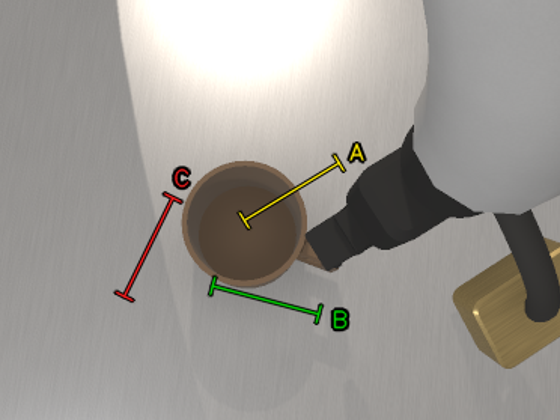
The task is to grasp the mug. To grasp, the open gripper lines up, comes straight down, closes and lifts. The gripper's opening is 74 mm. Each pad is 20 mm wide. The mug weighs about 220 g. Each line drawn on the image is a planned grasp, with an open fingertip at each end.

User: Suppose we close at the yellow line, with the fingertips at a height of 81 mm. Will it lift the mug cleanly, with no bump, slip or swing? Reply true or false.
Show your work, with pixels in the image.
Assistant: Open fingertips: (244, 220) and (339, 163)
Way in: clear.
The fingers overlap it by 5 mm from their tips.
Width at the pads: 4 mm
Once gripped, the pads press on it about 5° from head-on.
Weight: about 220 g
Center of mass: (254, 232), 36 mm horizontally from the middle of where it's gripped
The pads can hold that.
Answer: true
